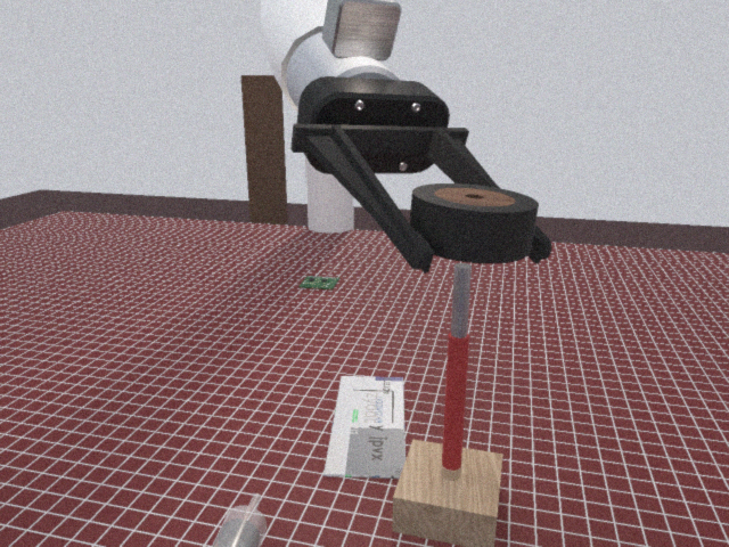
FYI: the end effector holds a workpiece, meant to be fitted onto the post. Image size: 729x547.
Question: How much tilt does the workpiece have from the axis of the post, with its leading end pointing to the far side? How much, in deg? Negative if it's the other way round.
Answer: 0.9
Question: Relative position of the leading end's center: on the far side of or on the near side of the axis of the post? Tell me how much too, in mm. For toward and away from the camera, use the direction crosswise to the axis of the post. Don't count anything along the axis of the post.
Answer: 1.1 mm to the far side
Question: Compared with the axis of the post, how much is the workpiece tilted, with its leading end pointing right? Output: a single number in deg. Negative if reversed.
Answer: -4.0
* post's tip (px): (462, 265)
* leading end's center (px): (468, 244)
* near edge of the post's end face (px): (462, 268)
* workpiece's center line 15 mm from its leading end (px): (472, 210)
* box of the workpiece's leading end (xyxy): [408, 227, 530, 264]
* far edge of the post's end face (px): (463, 263)
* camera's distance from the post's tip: 25.7 cm
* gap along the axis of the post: 9.6 mm
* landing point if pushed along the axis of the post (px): (466, 265)
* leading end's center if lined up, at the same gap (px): (464, 244)
